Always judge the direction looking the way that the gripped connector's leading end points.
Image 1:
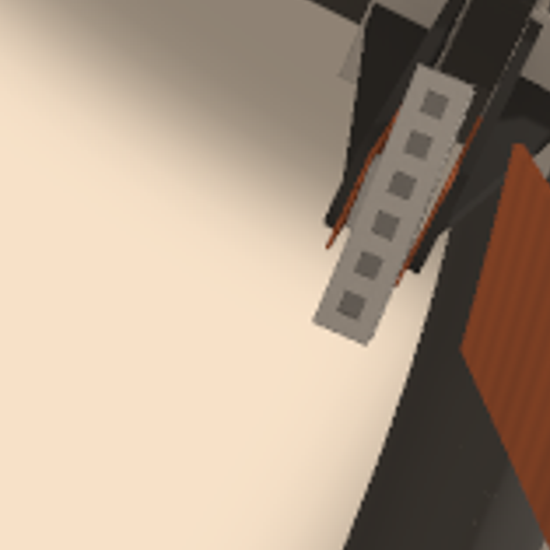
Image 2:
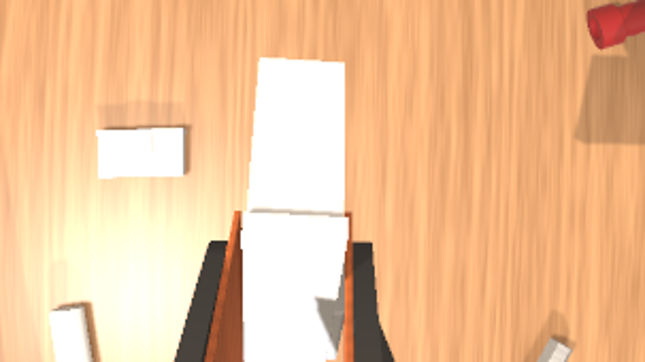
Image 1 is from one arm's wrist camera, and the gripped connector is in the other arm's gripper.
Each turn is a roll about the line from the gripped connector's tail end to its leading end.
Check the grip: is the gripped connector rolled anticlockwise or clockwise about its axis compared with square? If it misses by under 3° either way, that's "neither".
Clockwise
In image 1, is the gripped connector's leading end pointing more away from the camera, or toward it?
Toward
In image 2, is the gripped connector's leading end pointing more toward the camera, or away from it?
Away
